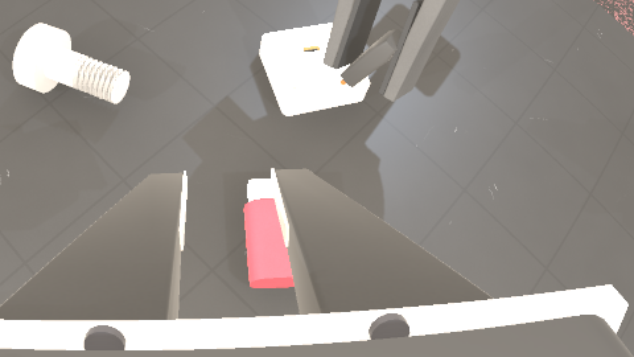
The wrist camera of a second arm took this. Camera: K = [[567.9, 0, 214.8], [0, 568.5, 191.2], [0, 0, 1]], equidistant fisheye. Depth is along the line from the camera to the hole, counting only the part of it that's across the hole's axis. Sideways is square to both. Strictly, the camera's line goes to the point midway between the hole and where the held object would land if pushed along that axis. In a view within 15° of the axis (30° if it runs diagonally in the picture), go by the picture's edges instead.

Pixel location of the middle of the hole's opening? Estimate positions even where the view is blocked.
(311, 49)

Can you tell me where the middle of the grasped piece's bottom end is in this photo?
(346, 79)

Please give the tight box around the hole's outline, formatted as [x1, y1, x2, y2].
[302, 45, 320, 52]

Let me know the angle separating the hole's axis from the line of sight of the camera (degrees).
40 degrees

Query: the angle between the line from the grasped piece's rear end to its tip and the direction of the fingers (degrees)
39 degrees

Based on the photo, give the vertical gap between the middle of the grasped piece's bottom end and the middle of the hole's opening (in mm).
2.6 mm

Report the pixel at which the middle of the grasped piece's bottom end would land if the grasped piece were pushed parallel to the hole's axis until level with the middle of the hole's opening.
(344, 82)

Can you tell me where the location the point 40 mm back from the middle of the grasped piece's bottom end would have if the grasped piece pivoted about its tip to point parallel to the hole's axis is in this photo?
(368, 22)

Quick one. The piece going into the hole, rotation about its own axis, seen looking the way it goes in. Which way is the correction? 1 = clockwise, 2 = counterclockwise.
1

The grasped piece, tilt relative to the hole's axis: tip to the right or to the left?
Left

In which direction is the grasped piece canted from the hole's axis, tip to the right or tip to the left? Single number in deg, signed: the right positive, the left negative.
-17

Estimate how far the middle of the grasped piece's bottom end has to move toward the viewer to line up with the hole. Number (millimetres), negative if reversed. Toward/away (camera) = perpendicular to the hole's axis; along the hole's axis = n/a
-12.4

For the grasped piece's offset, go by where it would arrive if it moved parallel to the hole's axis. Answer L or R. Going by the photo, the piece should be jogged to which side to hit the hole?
L

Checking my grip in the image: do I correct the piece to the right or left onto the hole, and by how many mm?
Left, 19.8 mm

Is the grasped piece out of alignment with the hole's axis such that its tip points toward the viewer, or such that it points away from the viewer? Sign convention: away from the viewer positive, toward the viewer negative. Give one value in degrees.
7

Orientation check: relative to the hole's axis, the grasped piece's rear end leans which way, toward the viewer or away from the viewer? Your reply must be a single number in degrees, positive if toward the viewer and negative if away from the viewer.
7
